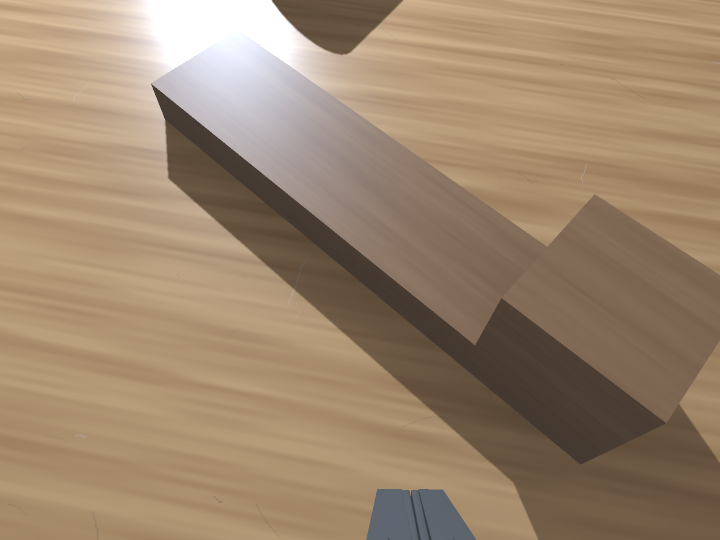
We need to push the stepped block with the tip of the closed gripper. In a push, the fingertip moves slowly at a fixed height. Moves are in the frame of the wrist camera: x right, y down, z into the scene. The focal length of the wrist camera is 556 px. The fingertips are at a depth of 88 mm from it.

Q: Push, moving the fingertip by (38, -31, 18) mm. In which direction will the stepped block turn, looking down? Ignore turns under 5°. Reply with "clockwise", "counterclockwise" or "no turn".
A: counterclockwise

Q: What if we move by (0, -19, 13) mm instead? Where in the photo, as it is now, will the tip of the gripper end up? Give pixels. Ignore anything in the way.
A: (402, 401)
